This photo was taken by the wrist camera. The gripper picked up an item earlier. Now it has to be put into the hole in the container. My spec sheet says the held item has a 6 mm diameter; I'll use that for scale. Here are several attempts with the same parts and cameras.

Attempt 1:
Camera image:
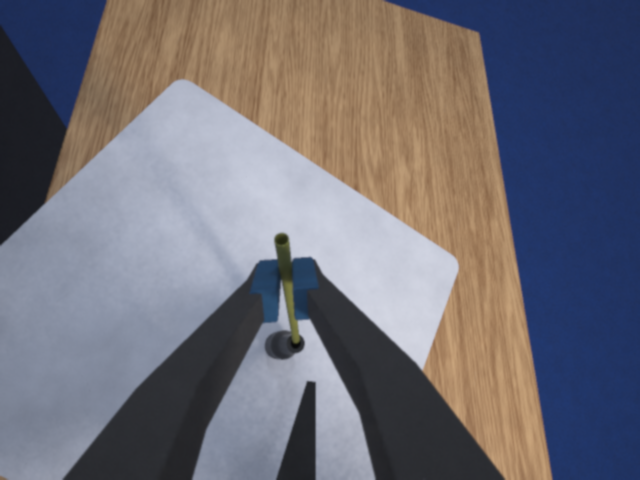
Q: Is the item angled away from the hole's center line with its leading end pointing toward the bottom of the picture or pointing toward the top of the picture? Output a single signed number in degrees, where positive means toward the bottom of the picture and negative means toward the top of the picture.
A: +11
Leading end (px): [295, 339]
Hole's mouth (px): [295, 343]
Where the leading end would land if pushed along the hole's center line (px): [295, 339]
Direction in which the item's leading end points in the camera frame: [-0.03, 0.49, 0.87]
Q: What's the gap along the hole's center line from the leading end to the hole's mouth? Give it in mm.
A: Can't tell exactly from nearly end-on: about 0 to 10 mm. A side view would settle it.

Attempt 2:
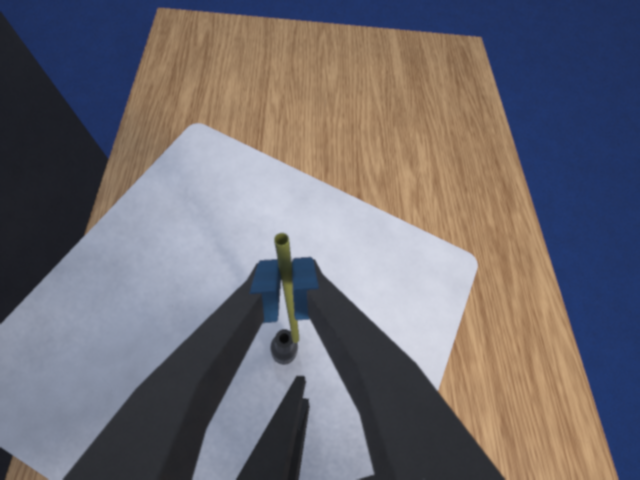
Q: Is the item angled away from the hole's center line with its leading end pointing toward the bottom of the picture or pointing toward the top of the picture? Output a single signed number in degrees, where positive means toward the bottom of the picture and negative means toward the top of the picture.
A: +4
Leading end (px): [295, 339]
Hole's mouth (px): [284, 338]
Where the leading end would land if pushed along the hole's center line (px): [295, 340]
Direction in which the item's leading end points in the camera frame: [-0.03, 0.49, 0.87]
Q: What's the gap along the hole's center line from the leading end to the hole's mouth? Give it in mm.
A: Can't tell exactly from nearly end-on: about 0 to 16 mm. A side view would settle it.

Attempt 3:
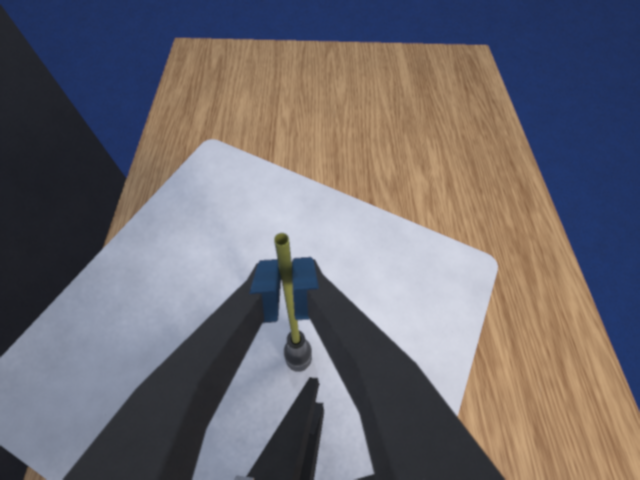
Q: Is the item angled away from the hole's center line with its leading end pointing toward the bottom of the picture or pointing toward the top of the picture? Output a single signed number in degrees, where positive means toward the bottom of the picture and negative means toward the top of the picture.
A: 0
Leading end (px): [295, 339]
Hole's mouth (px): [295, 339]
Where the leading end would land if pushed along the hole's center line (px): [295, 339]
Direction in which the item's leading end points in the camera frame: [-0.03, 0.49, 0.87]
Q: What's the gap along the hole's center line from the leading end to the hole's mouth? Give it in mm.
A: Can't tell exactly from nearly end-on: about 0 to 8 mm. A side view would settle it.
